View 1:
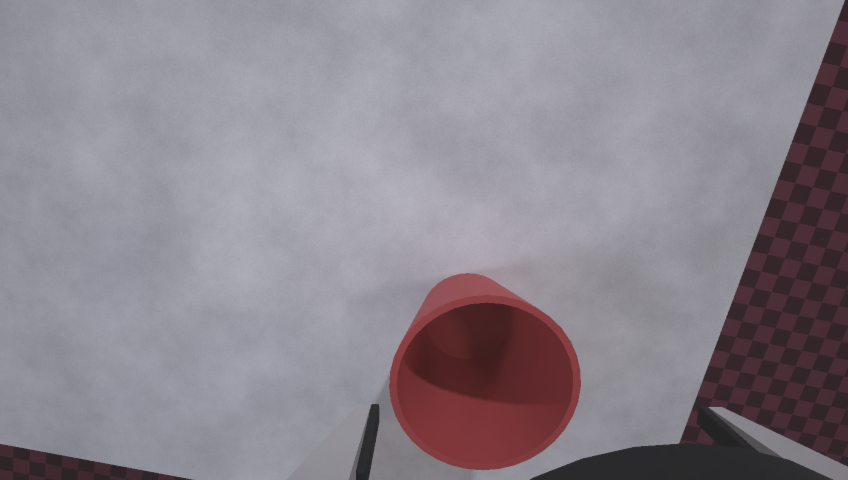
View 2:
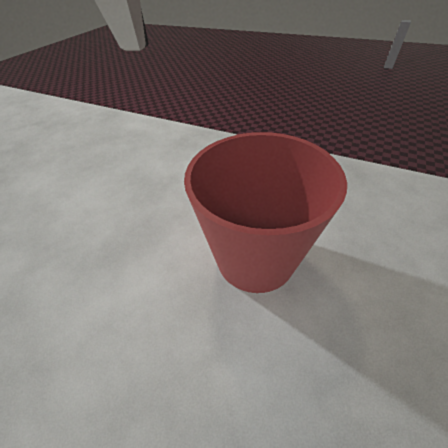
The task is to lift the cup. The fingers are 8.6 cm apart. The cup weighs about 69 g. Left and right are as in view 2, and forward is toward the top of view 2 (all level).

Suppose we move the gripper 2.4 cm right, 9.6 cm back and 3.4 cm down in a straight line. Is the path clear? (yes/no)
yes
